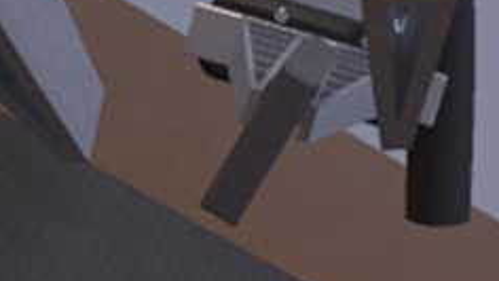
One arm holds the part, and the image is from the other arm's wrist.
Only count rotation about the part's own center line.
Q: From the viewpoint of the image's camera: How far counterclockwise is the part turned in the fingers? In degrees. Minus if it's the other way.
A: -15
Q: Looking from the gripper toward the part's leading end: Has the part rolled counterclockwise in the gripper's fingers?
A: yes
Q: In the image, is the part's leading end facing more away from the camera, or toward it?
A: toward
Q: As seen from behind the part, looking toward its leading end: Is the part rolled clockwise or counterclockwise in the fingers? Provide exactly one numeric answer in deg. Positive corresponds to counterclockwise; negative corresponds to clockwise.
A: 15
